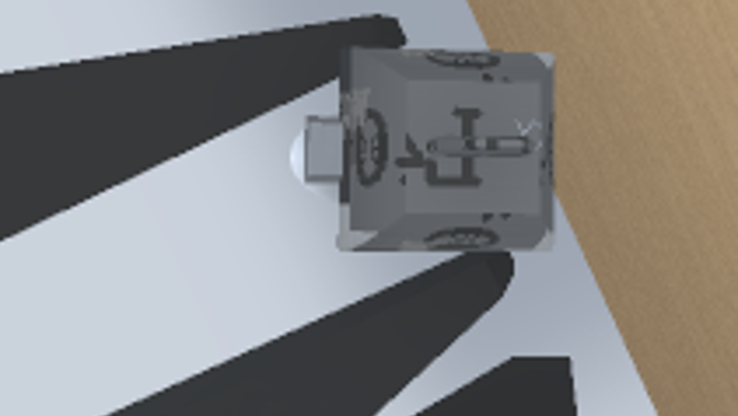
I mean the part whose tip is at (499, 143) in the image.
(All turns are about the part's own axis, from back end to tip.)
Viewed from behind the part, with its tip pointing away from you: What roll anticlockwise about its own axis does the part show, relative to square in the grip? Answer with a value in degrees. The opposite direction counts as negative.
27.0
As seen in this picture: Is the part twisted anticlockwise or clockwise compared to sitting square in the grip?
clockwise
